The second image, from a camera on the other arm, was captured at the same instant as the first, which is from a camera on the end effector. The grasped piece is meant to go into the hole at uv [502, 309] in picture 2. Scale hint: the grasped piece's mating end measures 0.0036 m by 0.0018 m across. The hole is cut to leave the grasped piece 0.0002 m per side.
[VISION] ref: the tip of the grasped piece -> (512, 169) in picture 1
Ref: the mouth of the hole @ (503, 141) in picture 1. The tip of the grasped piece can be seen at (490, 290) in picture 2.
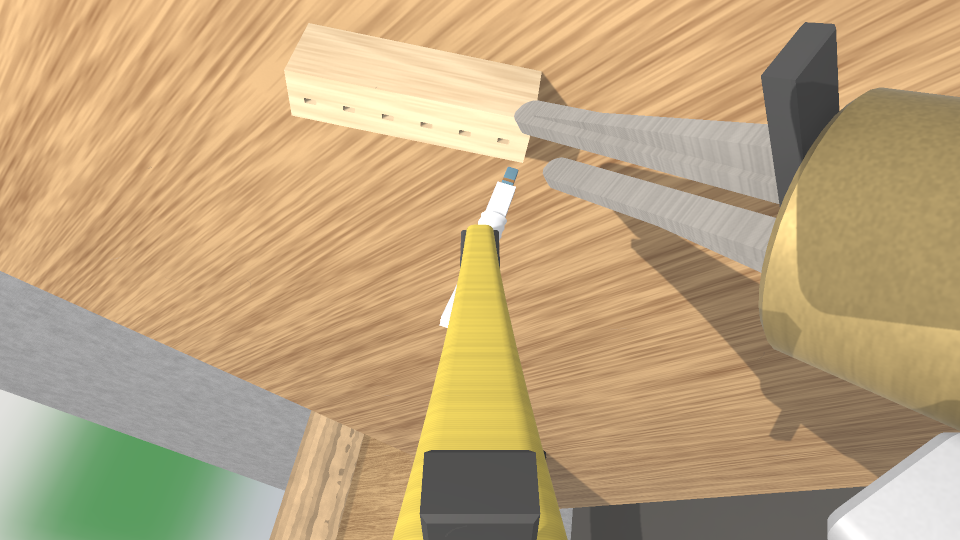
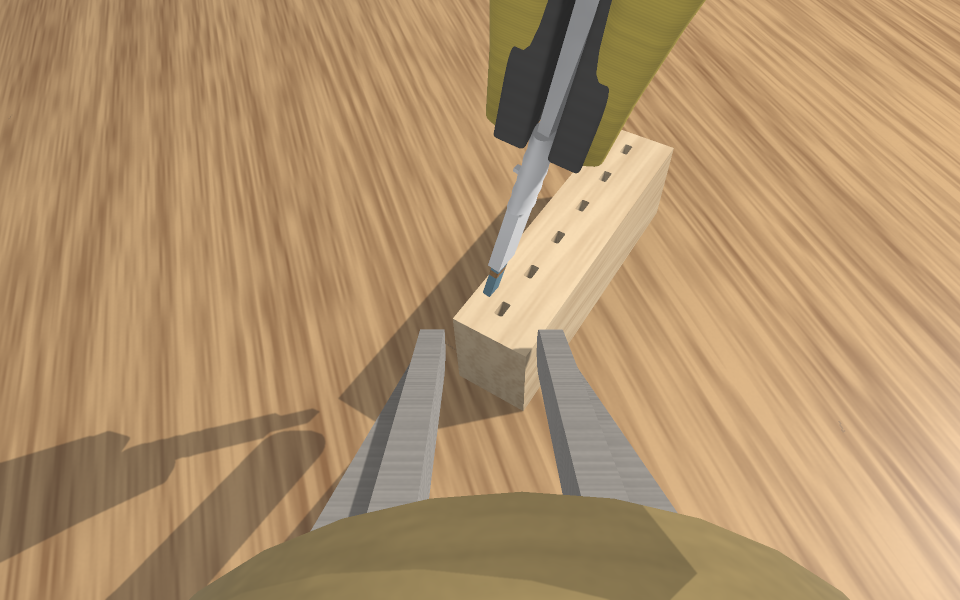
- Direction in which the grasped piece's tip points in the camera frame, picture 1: [0.25, -0.66, 0.71]

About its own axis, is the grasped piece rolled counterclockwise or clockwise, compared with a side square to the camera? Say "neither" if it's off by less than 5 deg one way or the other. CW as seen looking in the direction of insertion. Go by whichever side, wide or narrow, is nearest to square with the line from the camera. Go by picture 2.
Clockwise
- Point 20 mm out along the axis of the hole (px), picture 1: (494, 187)
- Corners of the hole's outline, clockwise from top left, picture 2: (503, 301), (511, 305), (501, 317), (493, 313)

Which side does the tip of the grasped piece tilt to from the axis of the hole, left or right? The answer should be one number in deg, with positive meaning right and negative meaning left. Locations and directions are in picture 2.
-14

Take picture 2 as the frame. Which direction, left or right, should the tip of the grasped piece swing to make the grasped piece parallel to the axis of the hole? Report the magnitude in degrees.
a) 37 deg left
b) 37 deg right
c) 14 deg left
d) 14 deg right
d
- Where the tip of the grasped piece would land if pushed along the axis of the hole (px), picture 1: (517, 144)

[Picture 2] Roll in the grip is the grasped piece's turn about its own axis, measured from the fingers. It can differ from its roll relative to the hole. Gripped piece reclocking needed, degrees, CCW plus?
+10°

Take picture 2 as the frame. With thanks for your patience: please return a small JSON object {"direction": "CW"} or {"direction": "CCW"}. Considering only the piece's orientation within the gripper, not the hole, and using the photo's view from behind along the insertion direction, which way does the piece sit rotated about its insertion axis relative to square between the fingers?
{"direction": "CW"}
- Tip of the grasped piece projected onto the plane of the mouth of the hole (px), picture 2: (491, 323)
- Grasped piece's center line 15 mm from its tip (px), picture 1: (502, 197)
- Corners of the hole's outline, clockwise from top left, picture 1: (497, 137), (509, 140), (508, 144), (496, 142)
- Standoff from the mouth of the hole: 11.5 mm

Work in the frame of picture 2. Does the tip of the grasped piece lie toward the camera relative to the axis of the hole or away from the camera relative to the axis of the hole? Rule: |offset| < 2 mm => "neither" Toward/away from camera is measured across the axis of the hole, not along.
Toward

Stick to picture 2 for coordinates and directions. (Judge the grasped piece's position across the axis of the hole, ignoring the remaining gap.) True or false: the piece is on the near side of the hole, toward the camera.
True
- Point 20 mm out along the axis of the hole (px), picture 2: (501, 248)
